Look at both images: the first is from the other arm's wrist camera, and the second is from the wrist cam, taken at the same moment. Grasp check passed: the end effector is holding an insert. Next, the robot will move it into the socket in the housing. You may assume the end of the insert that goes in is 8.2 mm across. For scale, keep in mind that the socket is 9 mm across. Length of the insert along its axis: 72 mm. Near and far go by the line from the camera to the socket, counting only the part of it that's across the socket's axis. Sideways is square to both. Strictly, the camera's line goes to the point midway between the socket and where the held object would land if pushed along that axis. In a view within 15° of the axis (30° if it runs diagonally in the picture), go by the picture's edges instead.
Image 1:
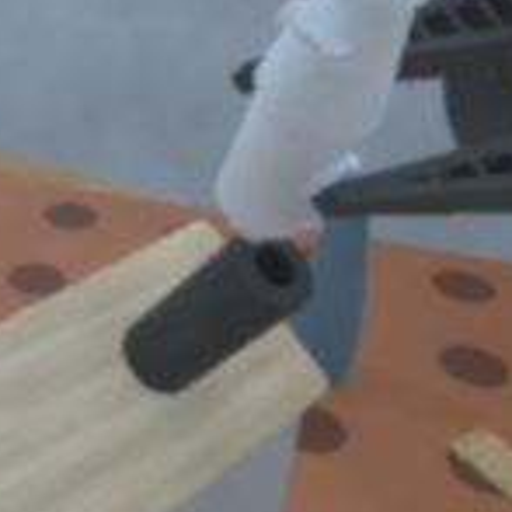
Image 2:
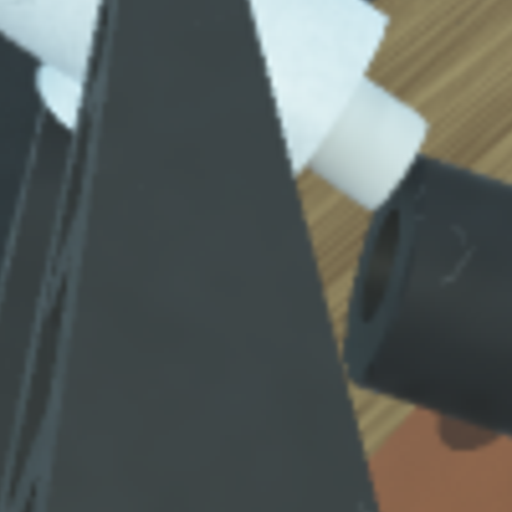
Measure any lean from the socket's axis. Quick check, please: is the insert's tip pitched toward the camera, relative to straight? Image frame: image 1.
No

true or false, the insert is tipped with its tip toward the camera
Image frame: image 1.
false

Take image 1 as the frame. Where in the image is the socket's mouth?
[274, 266]

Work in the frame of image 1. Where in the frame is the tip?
[251, 225]

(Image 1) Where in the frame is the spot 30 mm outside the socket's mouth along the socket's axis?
[382, 181]

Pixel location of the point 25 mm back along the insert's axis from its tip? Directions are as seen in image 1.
[297, 133]

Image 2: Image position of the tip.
[398, 165]

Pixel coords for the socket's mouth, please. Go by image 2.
[380, 265]

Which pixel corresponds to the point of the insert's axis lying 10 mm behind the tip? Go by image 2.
[292, 90]

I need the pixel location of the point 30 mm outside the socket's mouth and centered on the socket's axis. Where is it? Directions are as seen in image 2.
[20, 145]

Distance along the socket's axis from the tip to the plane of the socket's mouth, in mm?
2 mm

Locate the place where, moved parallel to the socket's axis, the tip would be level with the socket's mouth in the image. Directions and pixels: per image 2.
[417, 172]

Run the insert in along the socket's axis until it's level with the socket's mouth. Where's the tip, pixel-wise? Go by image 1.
[246, 229]
